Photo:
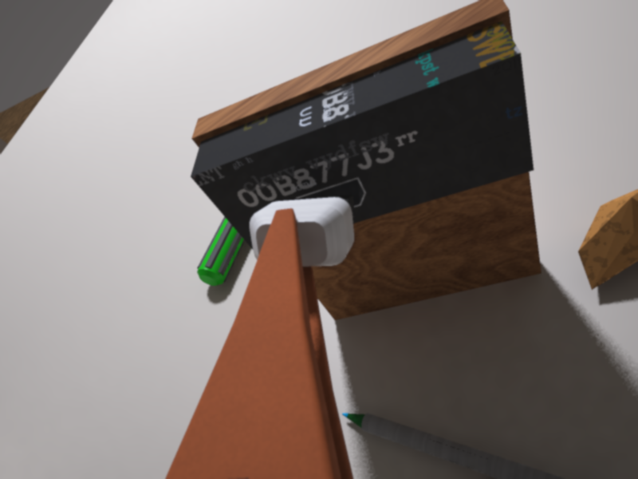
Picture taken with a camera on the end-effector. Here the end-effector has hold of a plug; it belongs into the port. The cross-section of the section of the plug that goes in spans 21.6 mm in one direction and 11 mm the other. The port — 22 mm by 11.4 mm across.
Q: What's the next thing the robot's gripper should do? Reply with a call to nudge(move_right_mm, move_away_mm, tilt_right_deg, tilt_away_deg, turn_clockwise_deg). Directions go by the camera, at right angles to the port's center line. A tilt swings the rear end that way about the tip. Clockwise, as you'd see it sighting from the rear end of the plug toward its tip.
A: nudge(3.9, 3.5, 12, 32, -13)

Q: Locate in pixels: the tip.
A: (322, 213)

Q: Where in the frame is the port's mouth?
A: (333, 199)

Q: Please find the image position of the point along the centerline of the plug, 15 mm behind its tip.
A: (311, 224)

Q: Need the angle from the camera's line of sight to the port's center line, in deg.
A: 43

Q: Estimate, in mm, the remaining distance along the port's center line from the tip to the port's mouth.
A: 10.0 mm

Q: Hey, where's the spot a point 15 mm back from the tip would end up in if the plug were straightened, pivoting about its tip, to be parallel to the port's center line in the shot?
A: (322, 247)

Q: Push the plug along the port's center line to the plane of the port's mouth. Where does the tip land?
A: (322, 192)
